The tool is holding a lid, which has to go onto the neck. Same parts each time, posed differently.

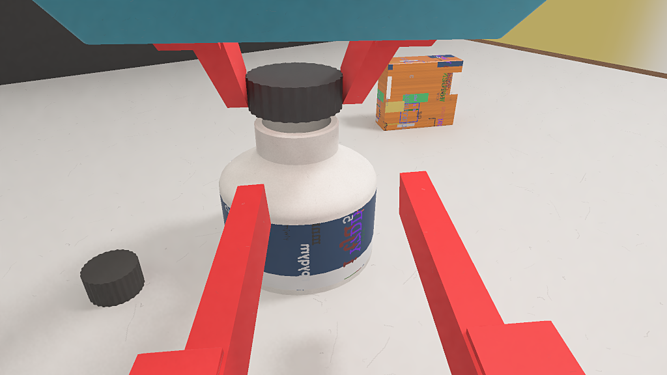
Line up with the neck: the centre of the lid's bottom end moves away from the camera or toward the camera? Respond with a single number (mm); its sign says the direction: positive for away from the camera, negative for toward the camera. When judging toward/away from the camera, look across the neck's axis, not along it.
-7.1

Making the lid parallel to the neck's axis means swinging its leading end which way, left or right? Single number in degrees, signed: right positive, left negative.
0

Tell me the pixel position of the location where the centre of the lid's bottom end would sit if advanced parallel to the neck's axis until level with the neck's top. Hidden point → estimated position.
[296, 115]

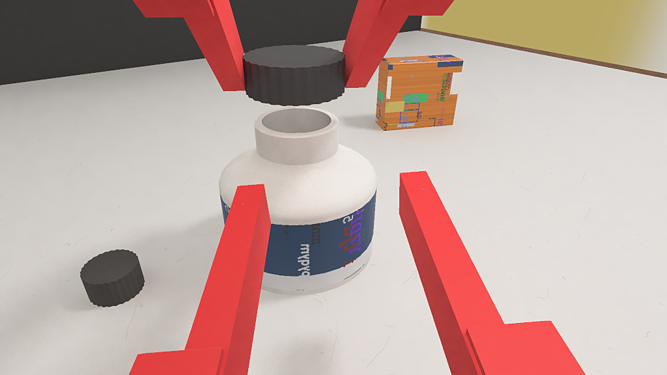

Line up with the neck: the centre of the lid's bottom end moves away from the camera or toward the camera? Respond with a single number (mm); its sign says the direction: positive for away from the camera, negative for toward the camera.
0.0

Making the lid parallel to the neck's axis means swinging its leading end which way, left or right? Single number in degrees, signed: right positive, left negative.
0

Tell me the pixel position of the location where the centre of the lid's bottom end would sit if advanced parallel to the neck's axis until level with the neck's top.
[296, 119]

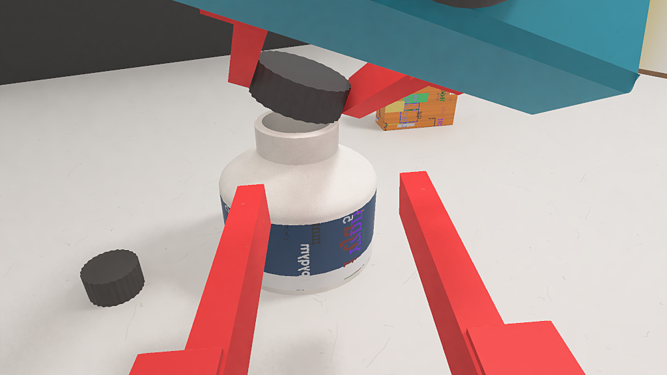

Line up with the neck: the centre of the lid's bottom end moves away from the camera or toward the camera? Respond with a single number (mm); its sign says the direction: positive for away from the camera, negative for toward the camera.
-5.0

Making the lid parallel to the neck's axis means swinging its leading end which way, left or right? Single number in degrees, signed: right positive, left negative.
18

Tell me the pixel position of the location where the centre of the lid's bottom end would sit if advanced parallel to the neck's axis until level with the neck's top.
[296, 116]

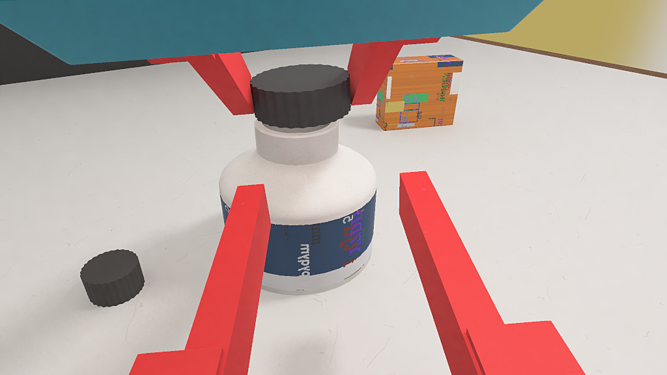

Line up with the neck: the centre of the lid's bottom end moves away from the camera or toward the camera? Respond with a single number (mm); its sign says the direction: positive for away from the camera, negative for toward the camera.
0.7

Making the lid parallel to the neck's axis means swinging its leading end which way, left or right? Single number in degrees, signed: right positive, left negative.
-4

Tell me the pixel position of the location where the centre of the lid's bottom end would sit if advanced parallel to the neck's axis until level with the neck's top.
[303, 120]

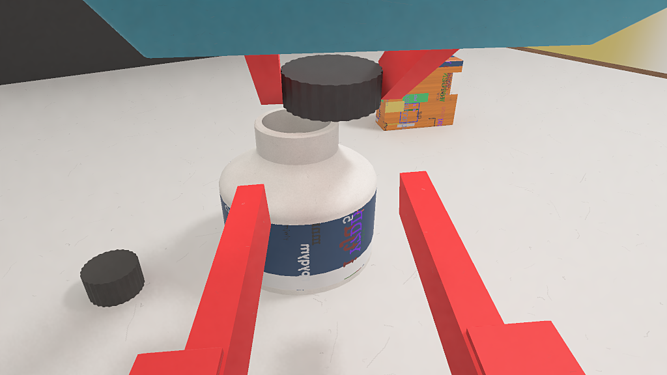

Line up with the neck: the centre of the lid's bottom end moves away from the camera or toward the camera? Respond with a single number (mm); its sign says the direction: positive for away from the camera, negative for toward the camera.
3.4

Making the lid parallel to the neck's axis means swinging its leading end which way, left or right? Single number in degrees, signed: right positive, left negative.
-1

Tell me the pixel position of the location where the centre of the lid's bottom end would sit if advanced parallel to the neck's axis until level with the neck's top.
[331, 121]

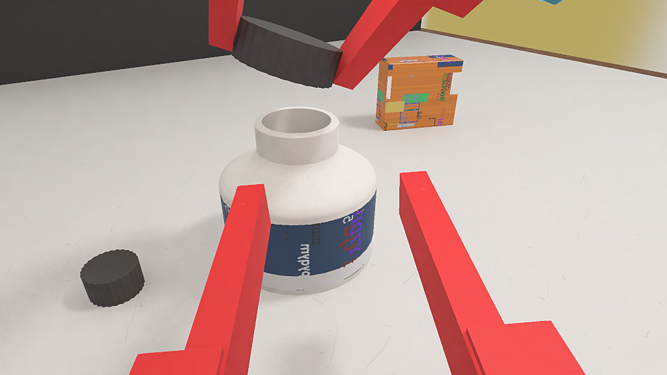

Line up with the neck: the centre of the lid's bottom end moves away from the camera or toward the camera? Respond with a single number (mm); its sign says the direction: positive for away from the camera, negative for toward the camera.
3.5

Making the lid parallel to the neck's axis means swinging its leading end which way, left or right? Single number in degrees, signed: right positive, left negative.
19

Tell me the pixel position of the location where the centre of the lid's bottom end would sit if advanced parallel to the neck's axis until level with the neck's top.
[285, 122]
